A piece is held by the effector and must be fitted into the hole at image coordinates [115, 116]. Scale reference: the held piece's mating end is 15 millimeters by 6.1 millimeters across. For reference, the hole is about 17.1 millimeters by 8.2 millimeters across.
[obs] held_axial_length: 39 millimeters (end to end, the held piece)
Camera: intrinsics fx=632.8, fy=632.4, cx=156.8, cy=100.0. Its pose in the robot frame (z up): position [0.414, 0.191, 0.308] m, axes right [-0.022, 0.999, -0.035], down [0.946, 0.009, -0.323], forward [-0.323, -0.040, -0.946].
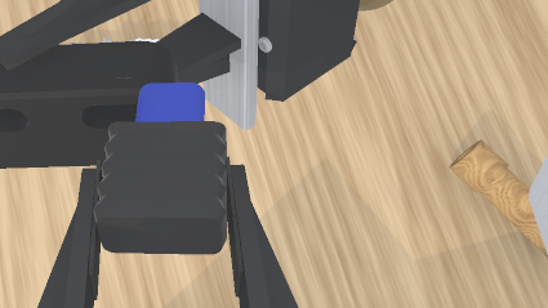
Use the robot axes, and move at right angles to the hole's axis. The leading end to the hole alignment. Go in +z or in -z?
-z
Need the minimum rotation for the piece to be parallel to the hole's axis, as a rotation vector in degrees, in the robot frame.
[-1, 2, 2]
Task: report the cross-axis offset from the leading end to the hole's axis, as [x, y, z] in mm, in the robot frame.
[3.9, -13.6, -8.3]
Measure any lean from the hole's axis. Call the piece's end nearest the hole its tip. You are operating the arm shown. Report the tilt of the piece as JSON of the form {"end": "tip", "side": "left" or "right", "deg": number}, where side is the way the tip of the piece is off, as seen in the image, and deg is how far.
{"end": "tip", "side": "right", "deg": 2}
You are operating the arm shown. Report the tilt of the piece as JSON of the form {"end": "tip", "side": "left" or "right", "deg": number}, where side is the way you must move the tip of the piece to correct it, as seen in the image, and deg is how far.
{"end": "tip", "side": "left", "deg": 2}
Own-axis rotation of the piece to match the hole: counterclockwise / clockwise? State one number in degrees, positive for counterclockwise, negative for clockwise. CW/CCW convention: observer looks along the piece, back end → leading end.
0
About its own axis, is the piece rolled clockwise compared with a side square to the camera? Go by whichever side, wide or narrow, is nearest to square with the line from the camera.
No
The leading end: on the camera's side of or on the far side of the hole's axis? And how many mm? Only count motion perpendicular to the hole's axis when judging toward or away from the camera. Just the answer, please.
10.3 mm to the camera's side
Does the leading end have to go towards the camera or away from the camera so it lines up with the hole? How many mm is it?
10.3 mm away
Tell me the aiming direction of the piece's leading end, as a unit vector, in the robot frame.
[-0.89, 0.04, -0.46]
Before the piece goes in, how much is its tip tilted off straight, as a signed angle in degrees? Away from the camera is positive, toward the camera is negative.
+2°
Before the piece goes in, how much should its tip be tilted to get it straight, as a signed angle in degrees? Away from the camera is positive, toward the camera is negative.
-2°
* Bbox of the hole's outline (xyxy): [80, 104, 151, 128]
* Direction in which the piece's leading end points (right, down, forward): [0.08, -0.69, 0.72]
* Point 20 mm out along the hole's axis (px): (108, 184)
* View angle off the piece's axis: 43 degrees
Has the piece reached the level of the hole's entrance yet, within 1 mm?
Yes
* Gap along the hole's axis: 0.7 mm
